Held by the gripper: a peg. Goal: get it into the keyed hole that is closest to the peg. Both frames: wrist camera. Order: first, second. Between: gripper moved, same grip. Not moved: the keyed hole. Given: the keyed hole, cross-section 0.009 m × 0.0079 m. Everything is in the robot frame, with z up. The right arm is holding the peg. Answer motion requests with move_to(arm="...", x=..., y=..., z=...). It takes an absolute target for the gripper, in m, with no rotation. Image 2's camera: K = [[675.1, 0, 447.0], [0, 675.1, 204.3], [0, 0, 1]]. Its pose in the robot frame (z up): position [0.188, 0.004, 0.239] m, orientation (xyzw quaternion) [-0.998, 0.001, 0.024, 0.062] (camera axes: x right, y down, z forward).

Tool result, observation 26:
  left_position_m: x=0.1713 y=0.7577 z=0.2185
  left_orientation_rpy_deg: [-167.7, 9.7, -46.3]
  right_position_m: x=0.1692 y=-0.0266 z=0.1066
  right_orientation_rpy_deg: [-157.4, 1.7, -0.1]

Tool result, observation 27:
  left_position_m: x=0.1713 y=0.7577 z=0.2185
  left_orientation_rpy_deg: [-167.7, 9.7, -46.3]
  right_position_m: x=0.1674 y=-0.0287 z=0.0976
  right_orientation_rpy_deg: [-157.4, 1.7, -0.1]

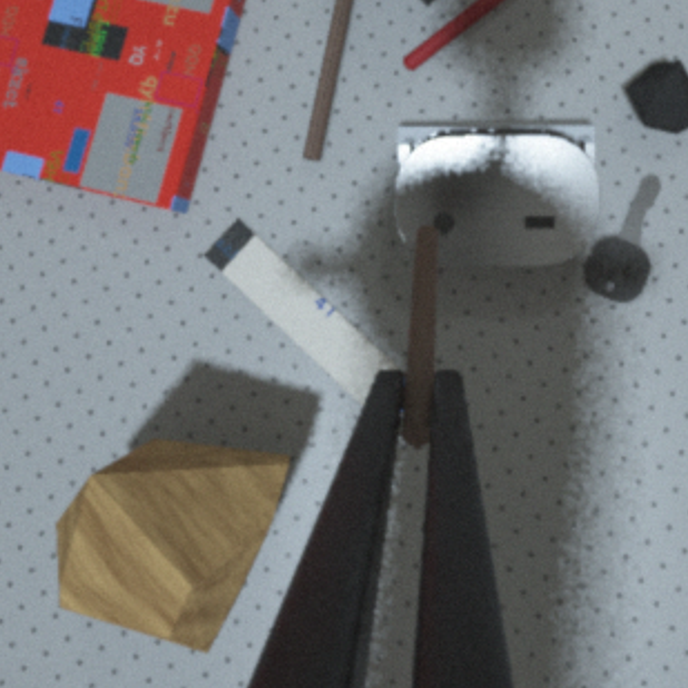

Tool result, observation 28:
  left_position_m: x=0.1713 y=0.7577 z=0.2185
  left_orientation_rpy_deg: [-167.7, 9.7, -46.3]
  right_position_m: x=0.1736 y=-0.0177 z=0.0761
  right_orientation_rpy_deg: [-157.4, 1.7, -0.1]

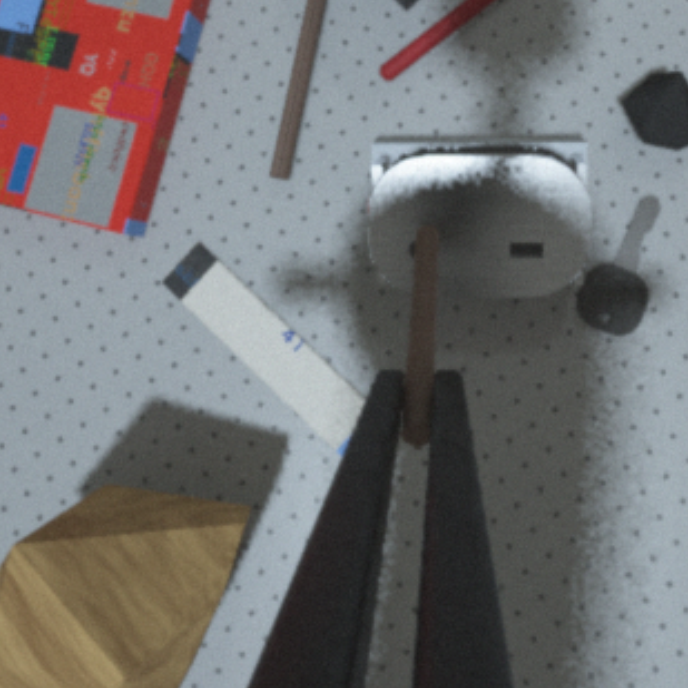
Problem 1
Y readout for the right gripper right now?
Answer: -0.0177

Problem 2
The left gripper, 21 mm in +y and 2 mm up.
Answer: move_to(arm="left", x=0.1713, y=0.7787, z=0.2205)
